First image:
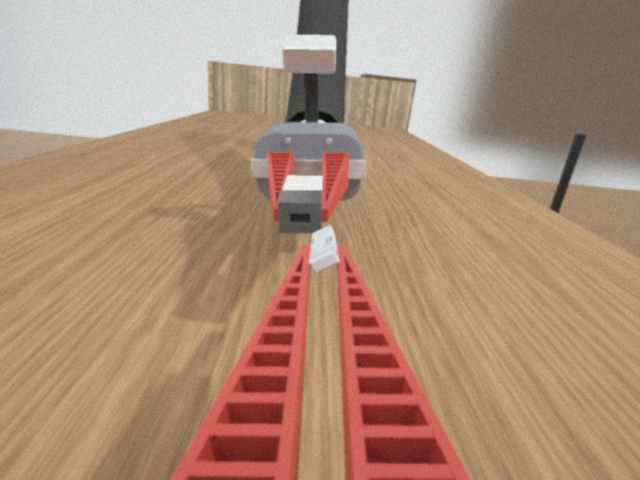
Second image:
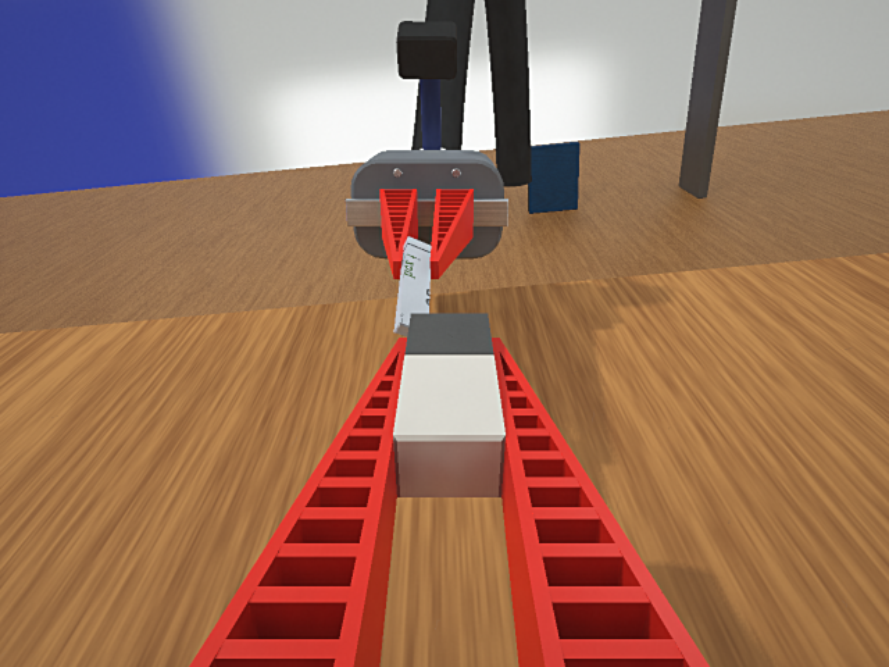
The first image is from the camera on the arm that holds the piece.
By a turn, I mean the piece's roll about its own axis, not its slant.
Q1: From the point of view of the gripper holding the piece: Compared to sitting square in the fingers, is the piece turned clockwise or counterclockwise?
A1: counterclockwise
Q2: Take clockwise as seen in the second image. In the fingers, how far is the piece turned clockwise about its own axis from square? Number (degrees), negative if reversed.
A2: 26
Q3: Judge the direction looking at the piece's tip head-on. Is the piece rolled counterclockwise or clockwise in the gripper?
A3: clockwise
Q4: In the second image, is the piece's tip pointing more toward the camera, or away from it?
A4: toward
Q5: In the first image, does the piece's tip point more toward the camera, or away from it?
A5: away
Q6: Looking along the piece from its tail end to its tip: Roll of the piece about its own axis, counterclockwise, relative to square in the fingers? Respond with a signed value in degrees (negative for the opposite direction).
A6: 26
